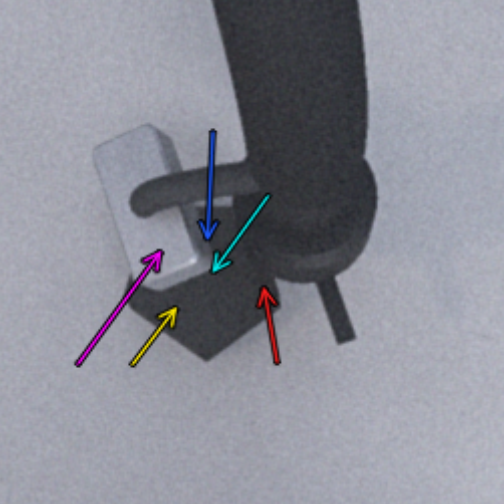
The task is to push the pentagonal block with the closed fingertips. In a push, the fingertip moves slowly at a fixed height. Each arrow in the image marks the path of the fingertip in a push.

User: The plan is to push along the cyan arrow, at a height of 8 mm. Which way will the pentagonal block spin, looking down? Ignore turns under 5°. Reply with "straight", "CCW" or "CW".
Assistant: straight
